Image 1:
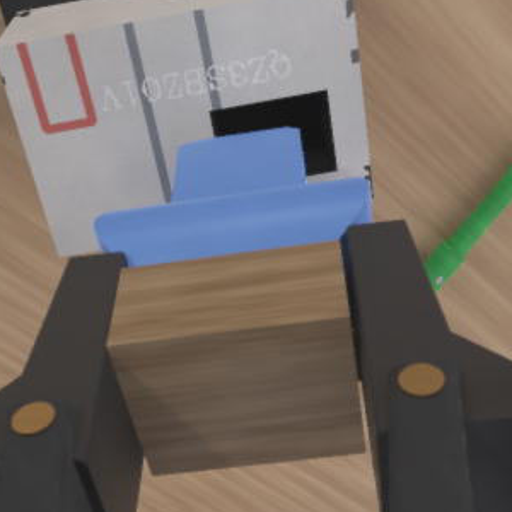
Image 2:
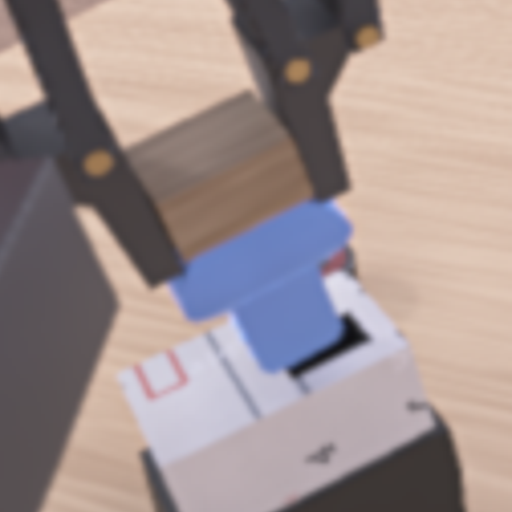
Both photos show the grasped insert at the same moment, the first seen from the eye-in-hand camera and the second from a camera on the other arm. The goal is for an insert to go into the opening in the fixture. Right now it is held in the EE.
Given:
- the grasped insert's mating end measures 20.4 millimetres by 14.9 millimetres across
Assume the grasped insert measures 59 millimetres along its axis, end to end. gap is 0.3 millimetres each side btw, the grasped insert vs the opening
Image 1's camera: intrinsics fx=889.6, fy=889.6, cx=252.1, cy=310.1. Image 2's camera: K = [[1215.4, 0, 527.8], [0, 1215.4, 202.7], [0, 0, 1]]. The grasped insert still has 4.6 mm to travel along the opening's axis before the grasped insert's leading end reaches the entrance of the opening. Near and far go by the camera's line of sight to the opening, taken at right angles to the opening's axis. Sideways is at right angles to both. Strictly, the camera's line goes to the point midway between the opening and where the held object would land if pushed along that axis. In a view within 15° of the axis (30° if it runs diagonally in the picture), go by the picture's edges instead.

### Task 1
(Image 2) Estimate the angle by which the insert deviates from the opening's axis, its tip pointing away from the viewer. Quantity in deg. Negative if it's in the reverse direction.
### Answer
+7.7

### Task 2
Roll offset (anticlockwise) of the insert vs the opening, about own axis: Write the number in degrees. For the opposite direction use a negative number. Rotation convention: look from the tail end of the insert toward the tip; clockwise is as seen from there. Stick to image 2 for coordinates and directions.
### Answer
0.0

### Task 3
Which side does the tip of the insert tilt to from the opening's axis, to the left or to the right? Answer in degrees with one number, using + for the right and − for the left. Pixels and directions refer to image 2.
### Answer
+3.4

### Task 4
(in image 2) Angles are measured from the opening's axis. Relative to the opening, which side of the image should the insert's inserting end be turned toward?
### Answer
Left

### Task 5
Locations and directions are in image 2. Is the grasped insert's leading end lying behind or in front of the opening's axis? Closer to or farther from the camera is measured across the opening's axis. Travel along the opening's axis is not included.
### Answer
In front

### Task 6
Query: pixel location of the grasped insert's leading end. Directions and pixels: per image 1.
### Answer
(245, 163)

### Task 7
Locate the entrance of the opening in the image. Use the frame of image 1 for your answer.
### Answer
(274, 141)

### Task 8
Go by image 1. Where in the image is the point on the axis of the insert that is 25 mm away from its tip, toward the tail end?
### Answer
(245, 244)

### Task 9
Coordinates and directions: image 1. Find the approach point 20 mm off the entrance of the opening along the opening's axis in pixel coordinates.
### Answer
(285, 186)

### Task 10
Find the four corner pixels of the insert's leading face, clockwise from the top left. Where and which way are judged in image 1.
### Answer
(194, 140), (286, 127), (295, 185), (207, 198)

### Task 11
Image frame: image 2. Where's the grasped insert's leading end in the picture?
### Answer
(295, 342)

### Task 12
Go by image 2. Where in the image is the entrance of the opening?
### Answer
(321, 344)

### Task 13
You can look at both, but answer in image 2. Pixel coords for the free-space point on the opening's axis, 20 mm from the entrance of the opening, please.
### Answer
(298, 276)

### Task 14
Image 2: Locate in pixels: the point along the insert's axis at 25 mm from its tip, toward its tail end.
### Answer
(260, 265)

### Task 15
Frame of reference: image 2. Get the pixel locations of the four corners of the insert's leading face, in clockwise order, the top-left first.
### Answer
(254, 345), (316, 311), (336, 339), (273, 374)

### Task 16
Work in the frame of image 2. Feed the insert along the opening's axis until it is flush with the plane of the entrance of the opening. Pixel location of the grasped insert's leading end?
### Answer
(301, 357)

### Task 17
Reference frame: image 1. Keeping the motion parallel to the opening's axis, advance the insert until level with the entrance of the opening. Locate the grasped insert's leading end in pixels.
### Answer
(244, 154)

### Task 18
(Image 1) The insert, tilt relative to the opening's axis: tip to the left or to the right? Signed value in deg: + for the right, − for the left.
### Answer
+4.8
